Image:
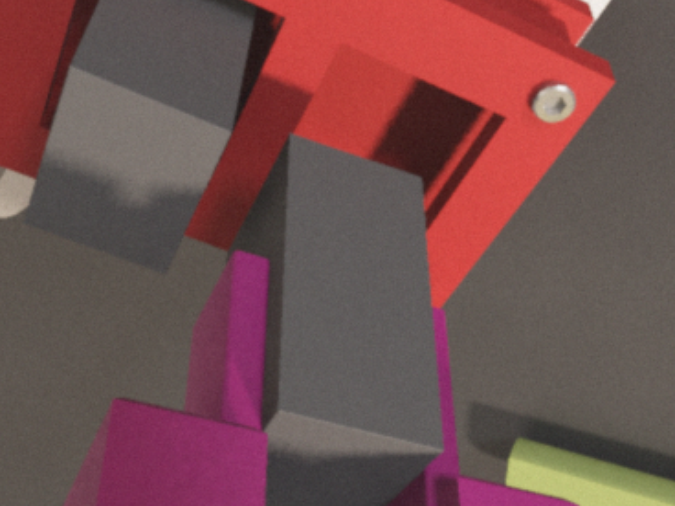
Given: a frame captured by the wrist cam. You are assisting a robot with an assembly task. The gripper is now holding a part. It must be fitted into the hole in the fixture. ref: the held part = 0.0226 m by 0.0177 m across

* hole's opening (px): [374, 166]
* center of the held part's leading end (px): [320, 215]
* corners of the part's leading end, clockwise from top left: [289, 132], [421, 177], [345, 286], [227, 251]
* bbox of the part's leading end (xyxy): [227, 132, 421, 286]
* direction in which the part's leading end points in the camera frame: [0.01, -0.79, 0.61]
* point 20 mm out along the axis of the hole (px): [373, 260]
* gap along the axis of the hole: 1.1 cm
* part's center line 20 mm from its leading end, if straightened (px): [312, 323]
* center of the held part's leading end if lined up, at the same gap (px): [373, 215]
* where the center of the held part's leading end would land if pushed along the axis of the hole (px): [323, 167]

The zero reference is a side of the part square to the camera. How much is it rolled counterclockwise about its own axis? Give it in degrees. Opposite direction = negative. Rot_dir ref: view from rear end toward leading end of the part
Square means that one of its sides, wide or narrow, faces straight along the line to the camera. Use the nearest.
-23

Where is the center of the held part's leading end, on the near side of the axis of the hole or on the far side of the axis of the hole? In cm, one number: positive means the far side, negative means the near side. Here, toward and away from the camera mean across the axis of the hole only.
0.0

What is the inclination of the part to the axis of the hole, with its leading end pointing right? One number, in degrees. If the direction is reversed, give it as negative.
-2

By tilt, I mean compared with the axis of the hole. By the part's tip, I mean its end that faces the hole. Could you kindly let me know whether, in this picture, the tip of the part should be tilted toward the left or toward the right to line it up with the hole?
The tip should be tilted toward the right.

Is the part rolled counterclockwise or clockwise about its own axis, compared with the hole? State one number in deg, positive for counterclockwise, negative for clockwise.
1

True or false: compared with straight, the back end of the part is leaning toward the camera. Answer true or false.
false

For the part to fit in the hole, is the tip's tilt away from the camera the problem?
No
